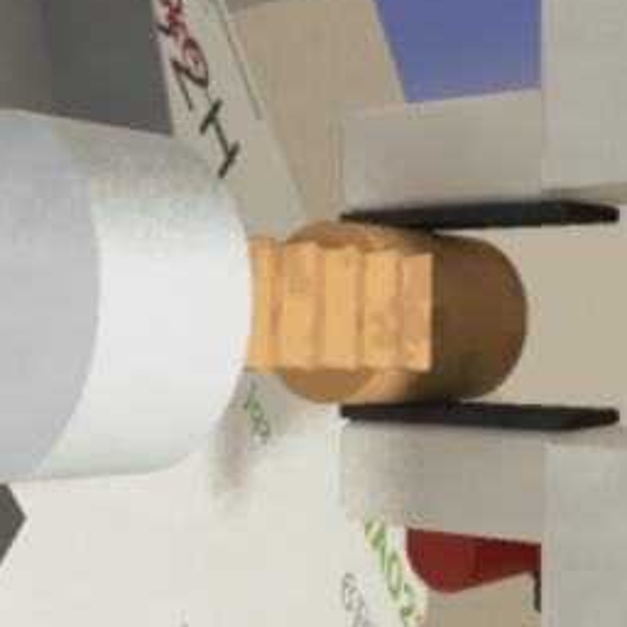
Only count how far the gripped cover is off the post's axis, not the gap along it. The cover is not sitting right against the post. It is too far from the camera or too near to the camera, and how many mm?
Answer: Too near to the camera, by 9.0 mm.
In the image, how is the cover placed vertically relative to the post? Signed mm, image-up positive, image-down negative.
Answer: +24.9 mm
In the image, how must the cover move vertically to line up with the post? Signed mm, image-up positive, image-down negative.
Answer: -24.9 mm
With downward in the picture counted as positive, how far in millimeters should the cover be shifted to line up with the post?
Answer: +24.9 mm
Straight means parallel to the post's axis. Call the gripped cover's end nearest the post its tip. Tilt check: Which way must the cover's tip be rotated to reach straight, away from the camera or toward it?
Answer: The tip must be rotated 6° away from the camera.
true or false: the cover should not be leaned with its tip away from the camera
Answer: false
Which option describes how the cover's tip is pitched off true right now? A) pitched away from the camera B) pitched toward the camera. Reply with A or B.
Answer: B
